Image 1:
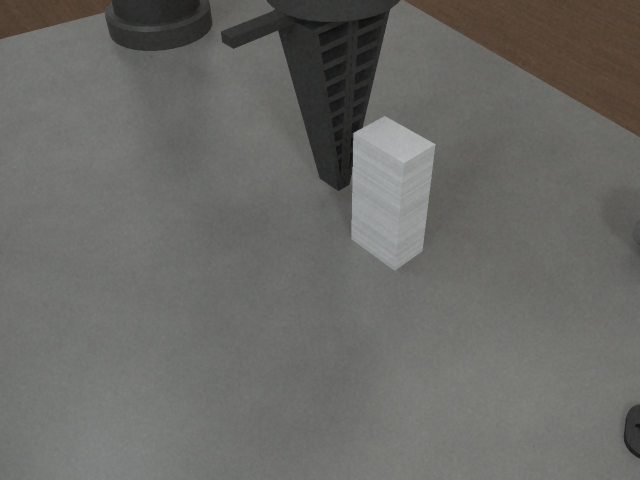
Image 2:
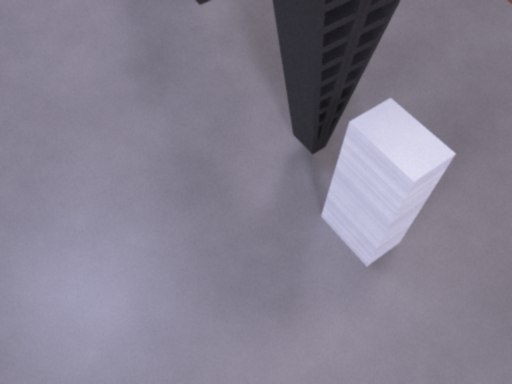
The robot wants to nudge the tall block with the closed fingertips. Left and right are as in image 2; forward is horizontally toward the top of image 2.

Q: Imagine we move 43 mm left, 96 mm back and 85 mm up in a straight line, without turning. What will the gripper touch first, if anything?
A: Nothing
